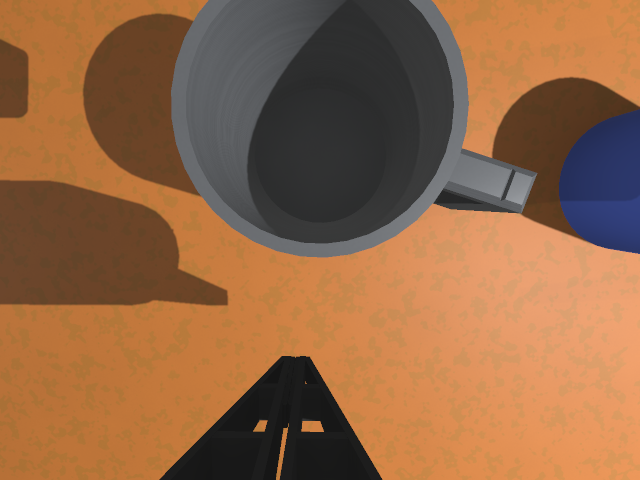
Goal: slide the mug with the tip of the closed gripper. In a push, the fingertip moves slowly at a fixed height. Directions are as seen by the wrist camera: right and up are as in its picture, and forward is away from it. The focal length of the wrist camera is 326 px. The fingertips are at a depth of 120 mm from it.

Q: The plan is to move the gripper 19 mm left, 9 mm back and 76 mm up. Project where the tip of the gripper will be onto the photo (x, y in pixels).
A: [239, 151]

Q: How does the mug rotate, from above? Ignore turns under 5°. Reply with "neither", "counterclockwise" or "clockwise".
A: clockwise
